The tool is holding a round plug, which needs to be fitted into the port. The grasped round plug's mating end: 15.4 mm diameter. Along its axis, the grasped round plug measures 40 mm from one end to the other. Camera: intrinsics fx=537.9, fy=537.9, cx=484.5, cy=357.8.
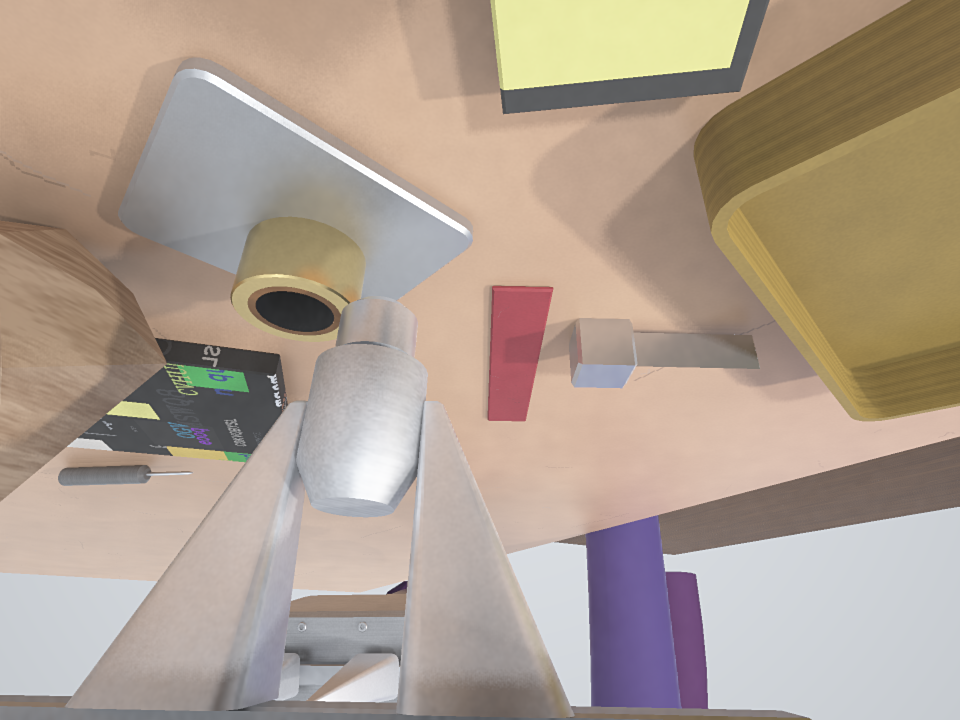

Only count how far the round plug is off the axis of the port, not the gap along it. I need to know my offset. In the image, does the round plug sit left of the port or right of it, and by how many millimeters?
Right of it, 17.0 mm

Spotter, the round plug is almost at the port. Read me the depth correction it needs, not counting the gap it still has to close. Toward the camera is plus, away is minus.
-10.3 mm

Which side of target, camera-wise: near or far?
Near.
